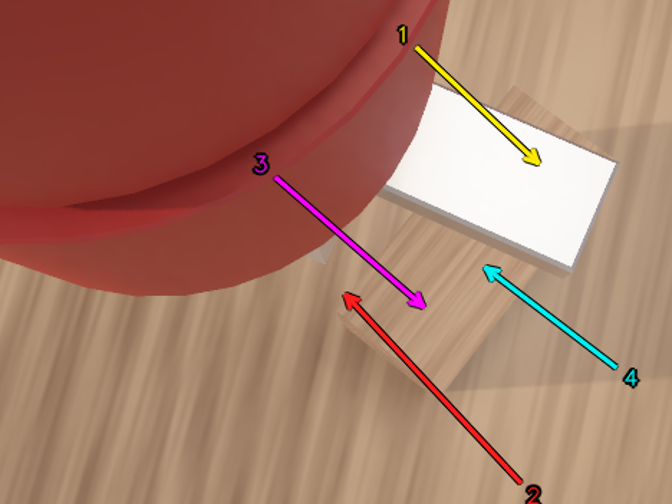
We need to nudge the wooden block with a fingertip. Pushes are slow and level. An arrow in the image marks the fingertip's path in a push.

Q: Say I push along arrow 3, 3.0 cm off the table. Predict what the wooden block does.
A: It slides, and turns counterclockwise by about 35° (seen from above).
